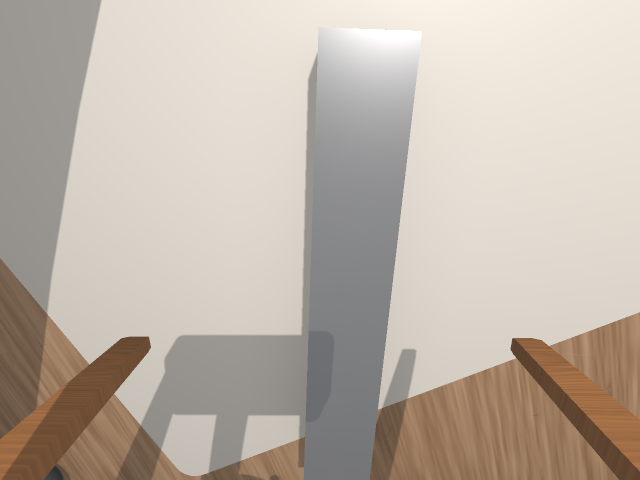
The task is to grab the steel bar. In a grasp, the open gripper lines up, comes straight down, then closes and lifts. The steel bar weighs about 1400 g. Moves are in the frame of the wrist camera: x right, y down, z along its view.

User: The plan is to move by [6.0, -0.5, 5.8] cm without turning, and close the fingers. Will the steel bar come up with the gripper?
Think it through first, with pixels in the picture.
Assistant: Open fingertips: [339, 292] and [566, 292]
Their height above the table: 1.3 cm
Way in: a finger hits the steel bar at [339, 305].
Answer: No.
